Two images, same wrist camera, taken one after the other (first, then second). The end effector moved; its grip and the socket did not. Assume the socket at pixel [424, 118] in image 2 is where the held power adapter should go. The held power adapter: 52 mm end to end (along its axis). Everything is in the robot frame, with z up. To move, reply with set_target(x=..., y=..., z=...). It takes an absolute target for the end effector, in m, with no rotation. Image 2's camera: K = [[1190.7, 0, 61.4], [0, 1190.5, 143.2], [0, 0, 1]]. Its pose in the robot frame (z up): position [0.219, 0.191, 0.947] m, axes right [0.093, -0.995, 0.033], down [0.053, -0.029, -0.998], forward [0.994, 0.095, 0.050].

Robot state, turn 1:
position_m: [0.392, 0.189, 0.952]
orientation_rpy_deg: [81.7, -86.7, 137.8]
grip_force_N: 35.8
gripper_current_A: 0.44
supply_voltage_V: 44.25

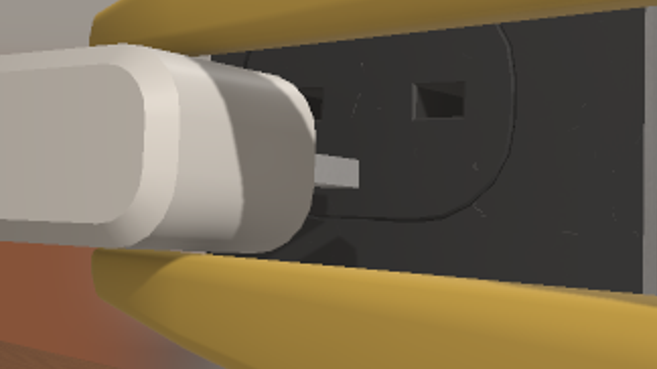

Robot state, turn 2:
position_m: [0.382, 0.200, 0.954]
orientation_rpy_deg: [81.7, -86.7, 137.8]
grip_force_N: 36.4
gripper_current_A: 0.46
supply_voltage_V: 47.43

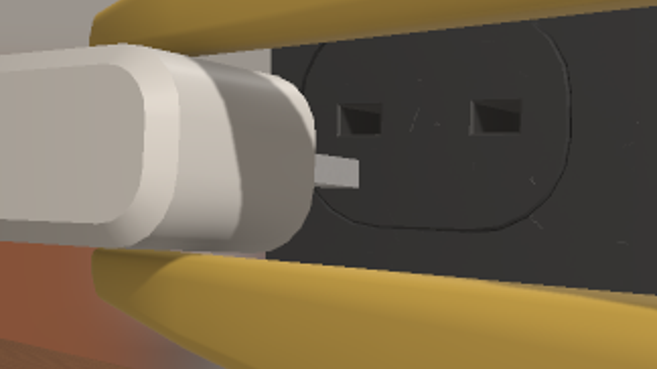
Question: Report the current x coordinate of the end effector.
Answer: 0.382 m

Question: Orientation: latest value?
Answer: [81.7, -86.7, 137.8]
